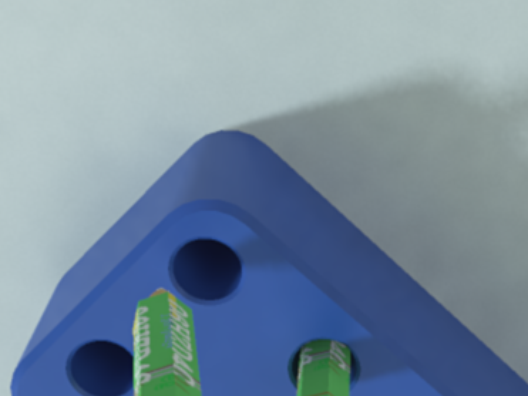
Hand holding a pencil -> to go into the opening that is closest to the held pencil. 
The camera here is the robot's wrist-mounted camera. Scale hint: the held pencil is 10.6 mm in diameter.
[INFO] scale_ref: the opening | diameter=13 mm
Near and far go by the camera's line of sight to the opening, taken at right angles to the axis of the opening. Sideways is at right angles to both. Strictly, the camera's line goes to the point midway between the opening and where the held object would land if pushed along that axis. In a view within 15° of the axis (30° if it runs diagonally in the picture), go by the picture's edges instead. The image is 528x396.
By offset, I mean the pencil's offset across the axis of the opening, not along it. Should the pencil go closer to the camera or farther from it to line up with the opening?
Closer
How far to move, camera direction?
3.5 mm toward the camera.
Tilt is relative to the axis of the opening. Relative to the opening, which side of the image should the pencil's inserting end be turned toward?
Right
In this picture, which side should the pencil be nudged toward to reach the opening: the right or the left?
It should be nudged toward the right.
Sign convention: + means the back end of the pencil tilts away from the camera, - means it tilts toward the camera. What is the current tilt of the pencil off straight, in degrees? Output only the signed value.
-5
